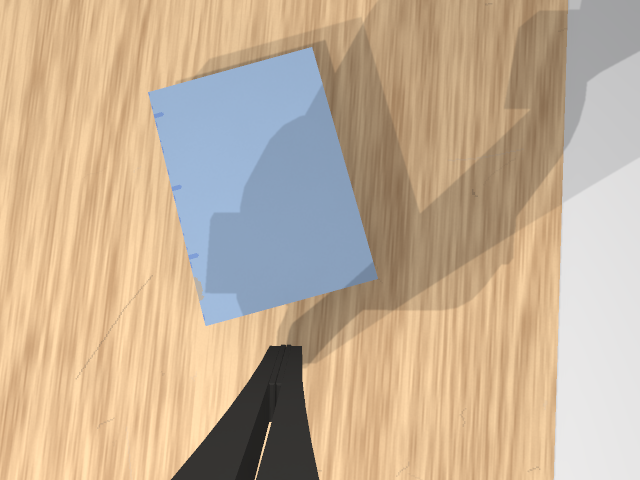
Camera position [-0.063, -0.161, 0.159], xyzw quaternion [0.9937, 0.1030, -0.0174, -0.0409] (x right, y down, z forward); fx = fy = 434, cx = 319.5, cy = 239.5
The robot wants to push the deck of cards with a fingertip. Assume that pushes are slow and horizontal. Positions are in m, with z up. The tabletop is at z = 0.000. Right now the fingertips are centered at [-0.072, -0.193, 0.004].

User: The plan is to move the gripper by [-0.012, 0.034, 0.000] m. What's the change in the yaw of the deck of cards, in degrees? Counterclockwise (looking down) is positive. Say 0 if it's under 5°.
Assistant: 0

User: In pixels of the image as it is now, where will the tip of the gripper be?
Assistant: [273, 258]
